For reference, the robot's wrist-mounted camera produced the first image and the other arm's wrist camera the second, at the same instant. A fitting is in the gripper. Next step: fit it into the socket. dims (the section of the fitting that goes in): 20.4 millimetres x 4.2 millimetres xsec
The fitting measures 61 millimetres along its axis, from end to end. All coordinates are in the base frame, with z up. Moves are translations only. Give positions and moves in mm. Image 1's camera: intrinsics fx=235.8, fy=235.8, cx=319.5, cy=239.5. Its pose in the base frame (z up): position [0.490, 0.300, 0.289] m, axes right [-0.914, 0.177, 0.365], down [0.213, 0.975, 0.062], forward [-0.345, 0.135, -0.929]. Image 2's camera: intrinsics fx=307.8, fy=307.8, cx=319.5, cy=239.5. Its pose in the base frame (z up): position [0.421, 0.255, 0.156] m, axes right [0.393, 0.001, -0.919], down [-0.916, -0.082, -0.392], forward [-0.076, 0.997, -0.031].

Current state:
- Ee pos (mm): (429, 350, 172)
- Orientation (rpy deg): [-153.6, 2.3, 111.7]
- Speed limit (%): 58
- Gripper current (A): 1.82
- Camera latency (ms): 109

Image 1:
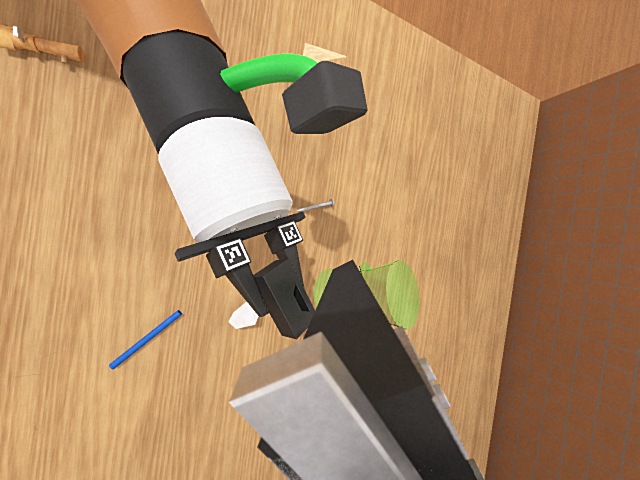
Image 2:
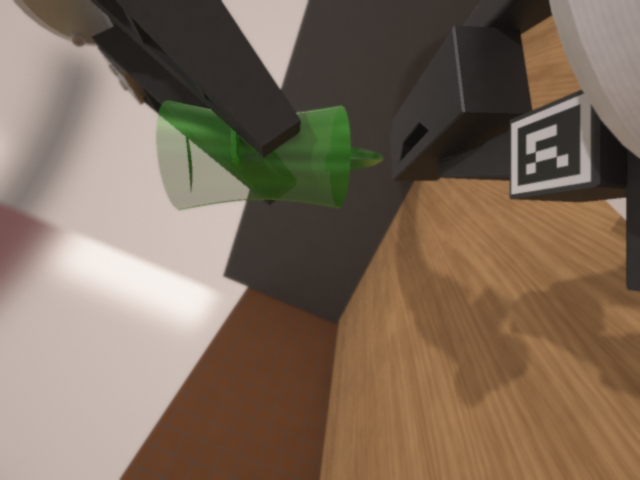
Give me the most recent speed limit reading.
58%

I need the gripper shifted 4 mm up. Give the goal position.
(429, 350, 176)

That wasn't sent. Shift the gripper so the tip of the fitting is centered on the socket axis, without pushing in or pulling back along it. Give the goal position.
(435, 352, 175)
